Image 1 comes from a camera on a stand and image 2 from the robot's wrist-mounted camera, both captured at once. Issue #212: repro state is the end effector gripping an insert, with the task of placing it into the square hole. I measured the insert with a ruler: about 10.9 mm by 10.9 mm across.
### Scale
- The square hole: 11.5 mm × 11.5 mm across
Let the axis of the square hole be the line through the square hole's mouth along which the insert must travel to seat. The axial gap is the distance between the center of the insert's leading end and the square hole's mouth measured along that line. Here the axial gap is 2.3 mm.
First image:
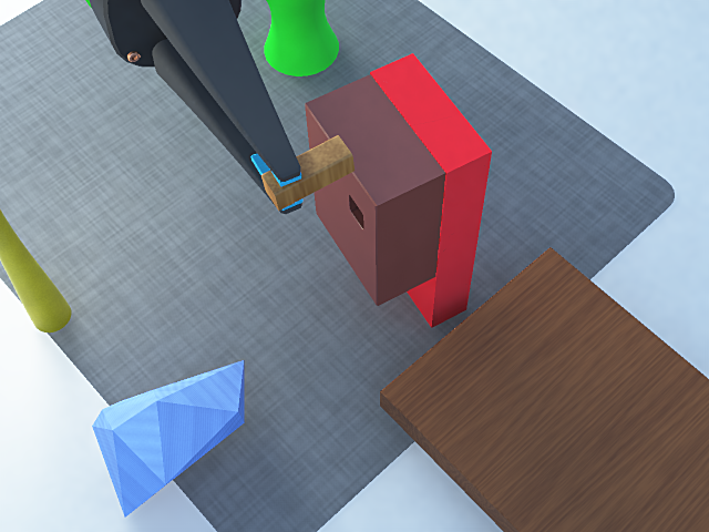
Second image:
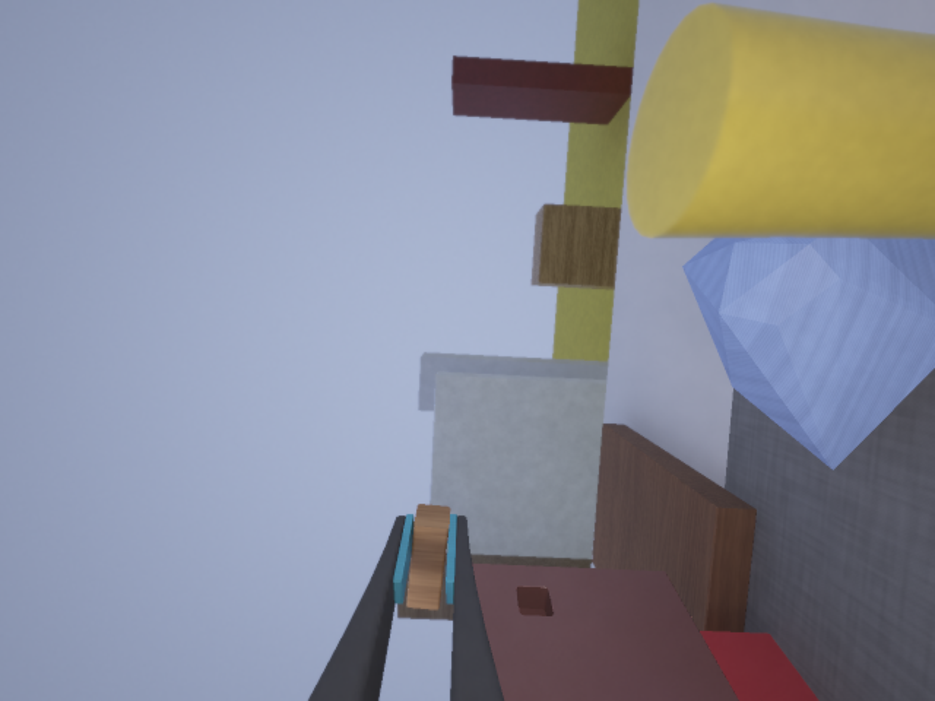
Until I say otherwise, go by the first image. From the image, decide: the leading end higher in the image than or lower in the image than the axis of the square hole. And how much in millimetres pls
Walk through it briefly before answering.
Leading end at (346, 153), square hole at (356, 212)
Gap along the axis ≈ 2.3 mm
Pushed straight in, it lands at (351, 150)
Its miss has a component of 57.8 px toward the top of the picture
Scale that way ≈ 2.64 px/mm
Offset = 57.8 / 2.64 = 21.9 mm
Answer: higher, 21.9 mm
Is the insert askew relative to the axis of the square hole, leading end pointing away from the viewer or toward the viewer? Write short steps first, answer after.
Leading end at (346, 153)
30 mm back along its center line: (273, 190)
If it were straight, that would be at (272, 187)
The difference has a component of 0.7 px away from the viewer
At about 0.54 px/mm, that's 0.7 / 0.54 = 1.3 mm
Its back end leans asin(1.3 / 30) = 2° that way, so its leading end points toward the viewer
Answer: toward
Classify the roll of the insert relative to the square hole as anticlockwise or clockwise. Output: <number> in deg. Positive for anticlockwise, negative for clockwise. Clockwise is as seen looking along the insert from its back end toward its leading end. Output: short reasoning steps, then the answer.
Across its leading end, its midline runs from (338, 142) to (353, 163)
Matched to the square hole, that would run from (338, 142) to (353, 163)
So it's rolled about 0°
Answer: 0
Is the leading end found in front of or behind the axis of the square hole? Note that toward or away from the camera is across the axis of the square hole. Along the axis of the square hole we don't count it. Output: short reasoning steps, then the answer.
The first image: leading end at (346, 153), square hole at (356, 212)
The second image: leading end at (424, 594), square hole at (534, 600)
Let g be the gap along the axis, d the offset away from the first image's camera, and s the offset downward in the first image
s ≈ -21.9 mm
In the first image it looks -6.0 mm out along the axis: 0.97 g + 0.26 d + 0.01 s = -6.0
In the second image it looks -36.3 mm across the axis (right is positive): 0.95 d + 0.3 s = -36.3
Solving: g = 2.4 mm, d = -31.3 mm
Answer: in front
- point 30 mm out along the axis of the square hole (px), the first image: (289, 244)
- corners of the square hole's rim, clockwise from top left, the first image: (348, 193), (363, 214), (363, 230), (349, 210)
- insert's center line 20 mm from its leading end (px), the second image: (429, 546)
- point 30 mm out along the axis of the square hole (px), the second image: (543, 528)
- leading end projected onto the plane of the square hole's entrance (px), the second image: (424, 600)
